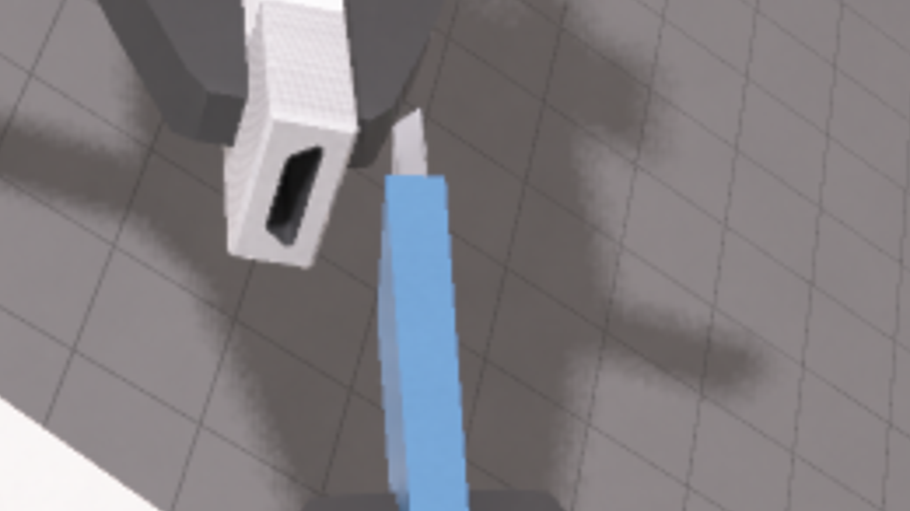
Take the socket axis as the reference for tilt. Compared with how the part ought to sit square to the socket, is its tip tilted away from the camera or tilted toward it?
Away from the camera
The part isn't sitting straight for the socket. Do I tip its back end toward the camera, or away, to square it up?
Away
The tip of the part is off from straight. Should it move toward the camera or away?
toward
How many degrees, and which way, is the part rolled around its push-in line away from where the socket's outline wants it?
12° counterclockwise.
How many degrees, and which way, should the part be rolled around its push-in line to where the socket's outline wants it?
12° clockwise.
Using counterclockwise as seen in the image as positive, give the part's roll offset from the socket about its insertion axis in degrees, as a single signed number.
12
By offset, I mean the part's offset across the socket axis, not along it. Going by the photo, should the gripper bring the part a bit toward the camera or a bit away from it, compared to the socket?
A bit away from the camera, 2 mm.
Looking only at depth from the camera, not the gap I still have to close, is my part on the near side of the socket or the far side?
It's on the near side.
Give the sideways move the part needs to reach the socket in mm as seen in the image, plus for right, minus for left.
-8 mm
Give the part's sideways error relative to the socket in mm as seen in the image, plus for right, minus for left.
+8 mm
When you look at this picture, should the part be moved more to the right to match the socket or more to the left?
left
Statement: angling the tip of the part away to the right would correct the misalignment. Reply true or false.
false
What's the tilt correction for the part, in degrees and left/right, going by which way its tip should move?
2° left
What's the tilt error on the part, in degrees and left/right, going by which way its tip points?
2° right
